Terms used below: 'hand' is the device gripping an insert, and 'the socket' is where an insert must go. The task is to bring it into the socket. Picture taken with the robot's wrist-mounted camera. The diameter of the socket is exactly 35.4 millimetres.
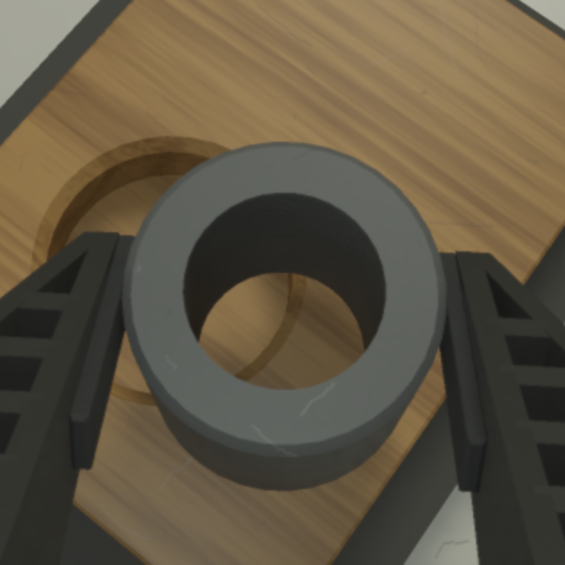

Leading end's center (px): (281,352)
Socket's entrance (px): (169,265)
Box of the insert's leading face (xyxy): [148, 226, 414, 491]
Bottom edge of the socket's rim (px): (166,392)
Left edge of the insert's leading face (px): (148,353)
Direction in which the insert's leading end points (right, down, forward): [0.00, 0.40, 0.91]

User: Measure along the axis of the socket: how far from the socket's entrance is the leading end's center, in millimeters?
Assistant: Unclear when looking along the axis: about 0 to 13 mm. A look from the side would help.
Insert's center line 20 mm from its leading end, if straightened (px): (291,323)
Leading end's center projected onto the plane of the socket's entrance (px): (277,361)

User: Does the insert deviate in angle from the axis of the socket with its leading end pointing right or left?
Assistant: Right

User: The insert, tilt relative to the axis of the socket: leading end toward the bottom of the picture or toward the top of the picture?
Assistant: Down

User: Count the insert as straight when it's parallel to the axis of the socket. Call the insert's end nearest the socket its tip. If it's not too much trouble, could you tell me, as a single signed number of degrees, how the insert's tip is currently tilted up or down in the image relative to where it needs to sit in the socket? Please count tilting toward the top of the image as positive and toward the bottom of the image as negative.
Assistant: -3°

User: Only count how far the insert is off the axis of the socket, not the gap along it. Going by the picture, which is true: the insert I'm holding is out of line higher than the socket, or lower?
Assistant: lower
